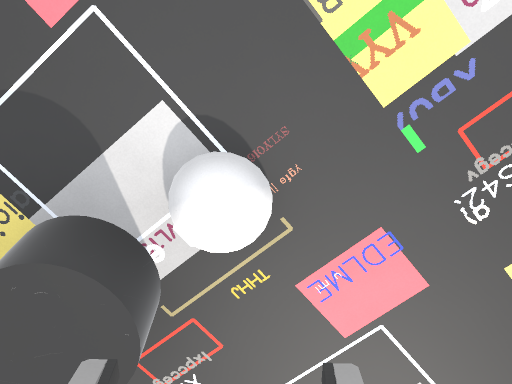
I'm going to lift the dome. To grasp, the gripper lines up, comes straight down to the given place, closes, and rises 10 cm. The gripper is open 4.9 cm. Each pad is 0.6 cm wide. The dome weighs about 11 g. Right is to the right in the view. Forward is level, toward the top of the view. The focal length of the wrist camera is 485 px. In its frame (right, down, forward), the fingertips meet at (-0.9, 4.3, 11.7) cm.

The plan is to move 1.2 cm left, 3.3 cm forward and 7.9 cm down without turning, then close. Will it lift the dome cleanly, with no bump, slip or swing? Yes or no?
No

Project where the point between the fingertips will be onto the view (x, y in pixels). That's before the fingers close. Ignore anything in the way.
(203, 141)

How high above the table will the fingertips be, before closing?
0.7 cm

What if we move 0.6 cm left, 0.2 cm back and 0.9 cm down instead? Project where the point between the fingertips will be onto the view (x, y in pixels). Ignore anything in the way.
(201, 349)

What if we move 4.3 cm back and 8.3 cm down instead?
(239, 308)
